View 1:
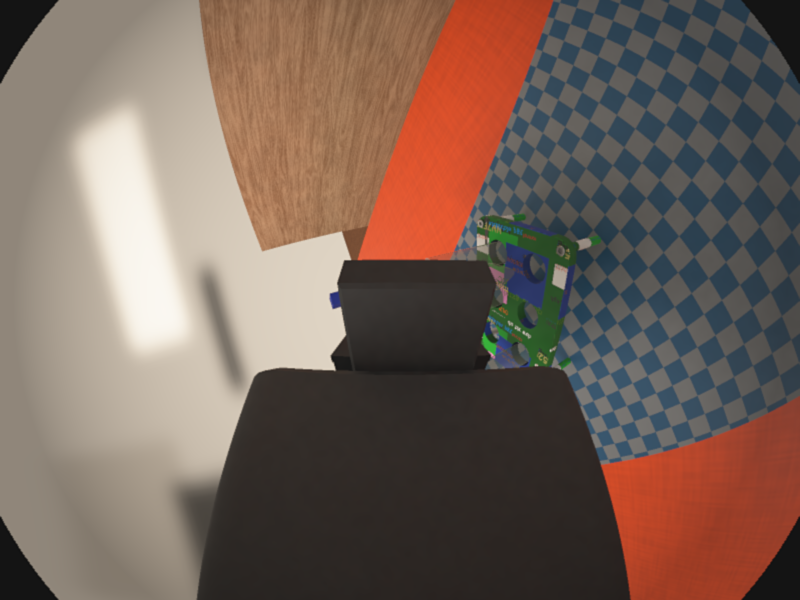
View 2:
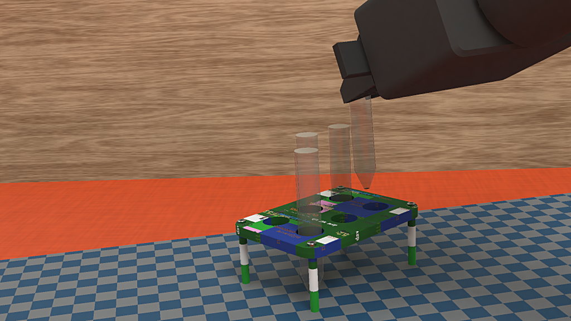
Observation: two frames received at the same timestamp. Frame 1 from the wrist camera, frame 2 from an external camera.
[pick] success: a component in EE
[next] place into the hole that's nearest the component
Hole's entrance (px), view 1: [533, 268]
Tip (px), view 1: [512, 272]
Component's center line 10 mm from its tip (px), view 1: [498, 275]
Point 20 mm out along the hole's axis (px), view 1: [508, 277]
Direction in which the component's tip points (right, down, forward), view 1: [0.93, -0.22, 0.28]
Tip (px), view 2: [366, 188]
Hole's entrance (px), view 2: [375, 206]
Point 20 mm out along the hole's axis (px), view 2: [374, 176]
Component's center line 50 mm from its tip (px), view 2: [360, 111]
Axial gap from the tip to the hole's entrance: 1.13 cm
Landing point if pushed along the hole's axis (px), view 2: [367, 205]
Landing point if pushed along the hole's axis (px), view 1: [525, 267]
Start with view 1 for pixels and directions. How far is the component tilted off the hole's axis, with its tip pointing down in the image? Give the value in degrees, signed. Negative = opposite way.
3
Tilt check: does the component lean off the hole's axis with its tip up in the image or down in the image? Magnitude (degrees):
Down, 3 deg
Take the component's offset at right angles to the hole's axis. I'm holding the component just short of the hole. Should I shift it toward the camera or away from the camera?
I should shift it toward the camera.
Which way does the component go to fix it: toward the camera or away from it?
Toward the camera, 5.6 mm.
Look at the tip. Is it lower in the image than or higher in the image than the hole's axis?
Higher
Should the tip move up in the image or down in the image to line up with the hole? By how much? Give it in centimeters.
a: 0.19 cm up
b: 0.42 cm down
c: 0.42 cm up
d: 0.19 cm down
d
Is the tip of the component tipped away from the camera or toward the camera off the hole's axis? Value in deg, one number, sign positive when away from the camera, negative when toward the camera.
-3
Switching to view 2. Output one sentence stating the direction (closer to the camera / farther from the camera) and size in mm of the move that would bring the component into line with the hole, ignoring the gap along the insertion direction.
Move it 2.7 mm closer to the camera.
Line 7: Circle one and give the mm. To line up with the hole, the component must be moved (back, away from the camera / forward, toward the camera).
Forward, toward the camera, 2.7 mm
